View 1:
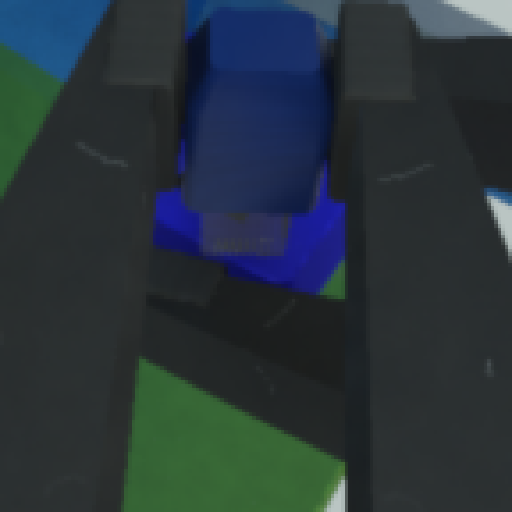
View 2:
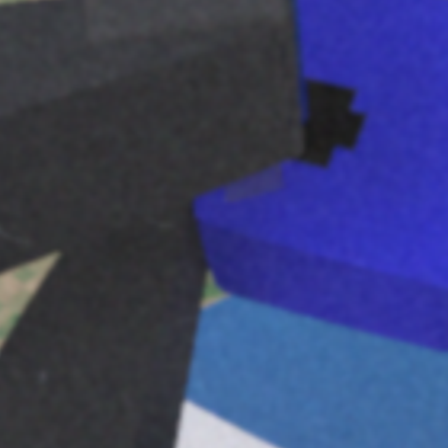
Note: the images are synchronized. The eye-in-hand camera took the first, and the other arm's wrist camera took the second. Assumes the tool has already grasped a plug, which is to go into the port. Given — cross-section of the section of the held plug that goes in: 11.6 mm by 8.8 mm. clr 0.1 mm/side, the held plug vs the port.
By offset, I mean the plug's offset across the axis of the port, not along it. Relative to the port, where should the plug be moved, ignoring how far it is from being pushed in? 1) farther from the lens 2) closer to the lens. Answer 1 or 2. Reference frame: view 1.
1
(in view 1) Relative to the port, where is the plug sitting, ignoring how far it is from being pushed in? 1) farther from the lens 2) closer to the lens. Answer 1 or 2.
2
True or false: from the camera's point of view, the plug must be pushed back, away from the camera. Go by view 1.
True
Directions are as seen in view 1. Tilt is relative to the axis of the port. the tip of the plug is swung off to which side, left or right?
left
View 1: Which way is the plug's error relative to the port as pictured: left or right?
Right
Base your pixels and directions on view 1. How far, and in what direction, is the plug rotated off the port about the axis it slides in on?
34 degrees counterclockwise
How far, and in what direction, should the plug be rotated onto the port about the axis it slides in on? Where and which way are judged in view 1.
34 degrees clockwise
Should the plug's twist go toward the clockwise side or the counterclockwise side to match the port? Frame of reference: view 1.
clockwise
